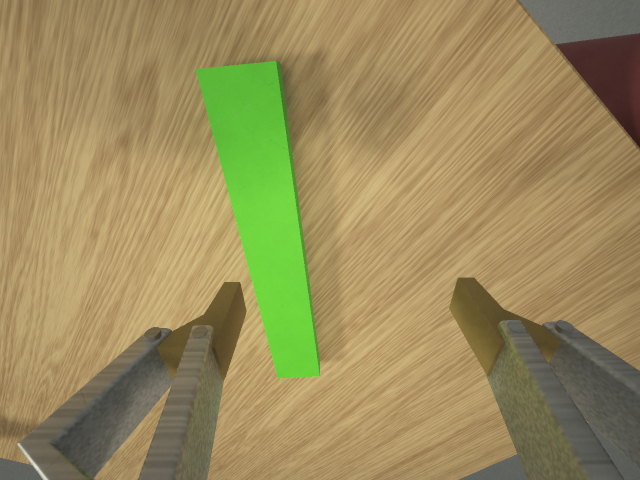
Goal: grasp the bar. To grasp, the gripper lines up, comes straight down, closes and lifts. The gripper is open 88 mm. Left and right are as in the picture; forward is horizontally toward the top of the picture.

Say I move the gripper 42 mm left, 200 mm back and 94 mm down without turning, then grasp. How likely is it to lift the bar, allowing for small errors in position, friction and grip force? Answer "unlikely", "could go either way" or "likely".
unlikely

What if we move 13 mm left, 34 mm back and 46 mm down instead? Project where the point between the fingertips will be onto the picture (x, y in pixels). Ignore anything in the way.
[317, 287]

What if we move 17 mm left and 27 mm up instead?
[304, 350]
